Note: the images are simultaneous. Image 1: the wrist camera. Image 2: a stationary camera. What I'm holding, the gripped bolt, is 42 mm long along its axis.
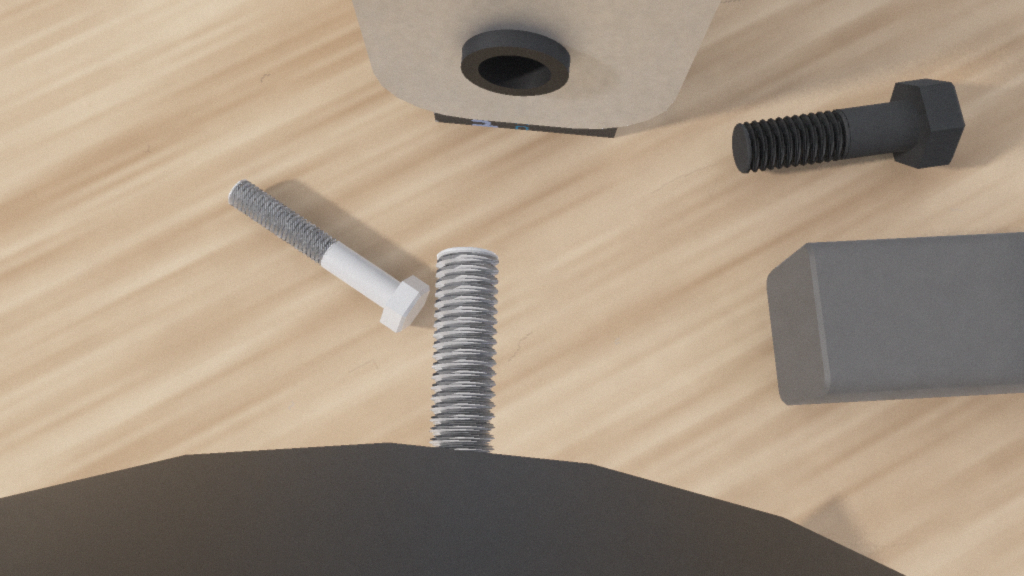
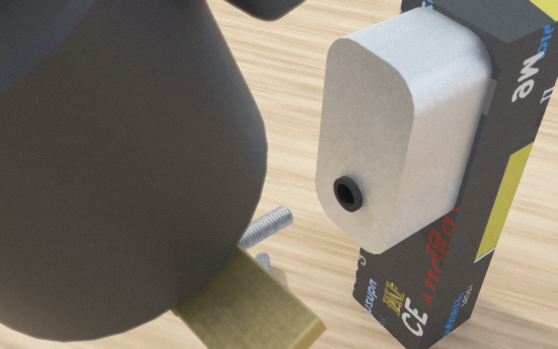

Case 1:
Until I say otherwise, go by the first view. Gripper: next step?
Tilt the gripped bolt's rear end 4.0° to the left and 2.7° away from the viewer, pivoting on its tip. Shift the gripped bolt 2.7 mm to the right and 1.4 mm away from the viewer. Then slide it straight in.
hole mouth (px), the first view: (514, 72)
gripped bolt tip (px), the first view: (467, 255)
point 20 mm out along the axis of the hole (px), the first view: (495, 266)
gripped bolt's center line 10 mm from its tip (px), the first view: (464, 361)
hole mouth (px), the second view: (345, 195)
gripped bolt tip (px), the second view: (286, 214)
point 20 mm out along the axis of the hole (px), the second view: (291, 224)
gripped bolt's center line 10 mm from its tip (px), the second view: (259, 229)
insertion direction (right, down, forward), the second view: [0.79, -0.39, 0.47]
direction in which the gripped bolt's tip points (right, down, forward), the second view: [0.75, -0.39, 0.54]
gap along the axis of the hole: 19.6 mm
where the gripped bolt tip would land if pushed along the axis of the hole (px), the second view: (339, 186)
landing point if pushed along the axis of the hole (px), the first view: (488, 63)

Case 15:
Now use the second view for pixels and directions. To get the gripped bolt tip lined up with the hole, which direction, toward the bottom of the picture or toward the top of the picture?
down

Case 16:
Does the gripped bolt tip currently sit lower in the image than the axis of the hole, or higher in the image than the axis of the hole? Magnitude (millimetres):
3.0 mm higher
